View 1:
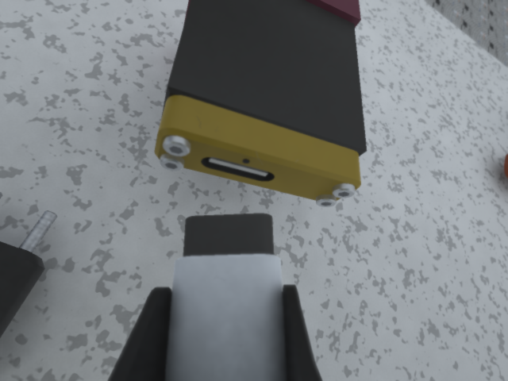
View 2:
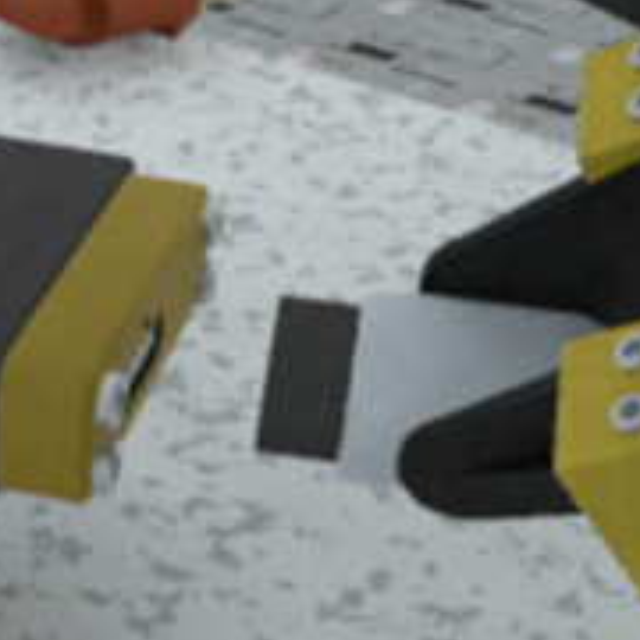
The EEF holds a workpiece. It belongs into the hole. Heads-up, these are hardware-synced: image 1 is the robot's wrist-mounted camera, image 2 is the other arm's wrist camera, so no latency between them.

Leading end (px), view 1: (228, 217)
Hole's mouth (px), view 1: (238, 170)
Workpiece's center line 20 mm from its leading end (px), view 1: (227, 299)
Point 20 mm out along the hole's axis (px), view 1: (231, 234)
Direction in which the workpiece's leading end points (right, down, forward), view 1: [-0.02, -0.92, 0.38]
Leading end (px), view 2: (266, 371)
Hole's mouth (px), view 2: (141, 366)
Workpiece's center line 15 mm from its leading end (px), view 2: (385, 388)
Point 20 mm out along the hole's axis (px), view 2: (291, 394)
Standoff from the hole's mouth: 1.7 cm
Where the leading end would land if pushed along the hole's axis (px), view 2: (139, 348)
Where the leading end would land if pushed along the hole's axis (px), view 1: (235, 162)

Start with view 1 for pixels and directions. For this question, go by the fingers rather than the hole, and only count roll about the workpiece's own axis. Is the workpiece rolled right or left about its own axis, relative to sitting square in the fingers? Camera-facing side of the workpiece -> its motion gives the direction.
Left

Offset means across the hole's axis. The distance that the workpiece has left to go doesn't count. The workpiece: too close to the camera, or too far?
Too close

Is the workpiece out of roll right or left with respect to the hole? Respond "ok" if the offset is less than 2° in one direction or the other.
Left

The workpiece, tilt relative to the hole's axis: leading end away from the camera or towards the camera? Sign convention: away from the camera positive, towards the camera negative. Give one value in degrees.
-2

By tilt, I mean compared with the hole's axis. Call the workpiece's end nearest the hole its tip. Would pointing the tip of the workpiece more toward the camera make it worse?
Yes

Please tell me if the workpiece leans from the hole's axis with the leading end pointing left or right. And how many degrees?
6° left

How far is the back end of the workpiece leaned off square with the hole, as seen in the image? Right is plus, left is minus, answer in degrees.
6°

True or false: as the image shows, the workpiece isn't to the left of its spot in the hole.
False

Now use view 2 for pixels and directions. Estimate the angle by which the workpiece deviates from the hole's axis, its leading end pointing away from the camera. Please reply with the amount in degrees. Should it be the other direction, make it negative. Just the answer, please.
-6

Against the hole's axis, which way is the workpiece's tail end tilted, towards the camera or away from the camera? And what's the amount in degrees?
6° away

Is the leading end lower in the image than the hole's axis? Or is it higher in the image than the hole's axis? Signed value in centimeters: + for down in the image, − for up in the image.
-0.2

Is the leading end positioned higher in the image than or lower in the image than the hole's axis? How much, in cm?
0.2 cm higher

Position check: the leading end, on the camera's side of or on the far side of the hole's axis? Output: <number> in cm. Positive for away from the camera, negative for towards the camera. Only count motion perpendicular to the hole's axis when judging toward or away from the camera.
-0.4

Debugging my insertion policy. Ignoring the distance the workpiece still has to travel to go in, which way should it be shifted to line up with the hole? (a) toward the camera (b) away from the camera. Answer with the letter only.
b
